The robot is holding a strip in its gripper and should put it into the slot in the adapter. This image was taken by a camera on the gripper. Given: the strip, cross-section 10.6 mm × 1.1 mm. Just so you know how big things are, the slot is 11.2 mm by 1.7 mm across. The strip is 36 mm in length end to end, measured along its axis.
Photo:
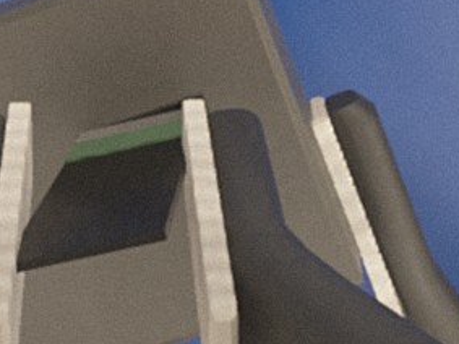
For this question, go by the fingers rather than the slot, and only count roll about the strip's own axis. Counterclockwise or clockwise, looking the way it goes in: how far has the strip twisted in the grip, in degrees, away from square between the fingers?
counterclockwise, 14 degrees
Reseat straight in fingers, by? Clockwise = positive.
+14°
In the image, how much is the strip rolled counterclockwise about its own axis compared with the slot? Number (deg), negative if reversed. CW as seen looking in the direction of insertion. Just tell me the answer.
-6
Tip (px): (141, 125)
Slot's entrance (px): (143, 126)
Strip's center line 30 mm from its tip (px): (96, 225)
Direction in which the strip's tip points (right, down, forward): [0.11, -0.07, 0.99]
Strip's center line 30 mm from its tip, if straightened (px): (96, 225)
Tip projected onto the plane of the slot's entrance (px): (142, 124)
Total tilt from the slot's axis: 0°
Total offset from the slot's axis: 0.2 mm
